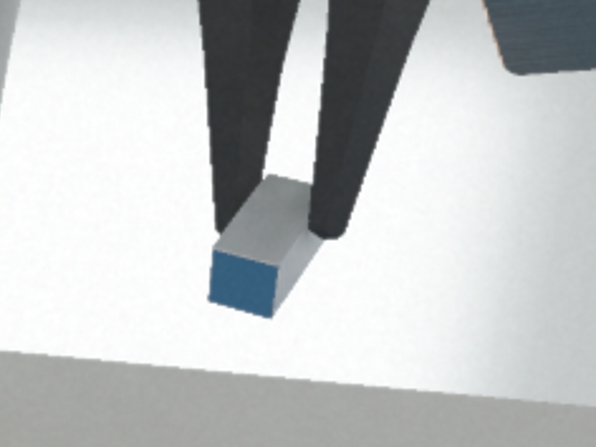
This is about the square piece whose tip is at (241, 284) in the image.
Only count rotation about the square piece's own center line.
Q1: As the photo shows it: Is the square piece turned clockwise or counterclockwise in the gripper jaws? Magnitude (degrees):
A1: 22° clockwise
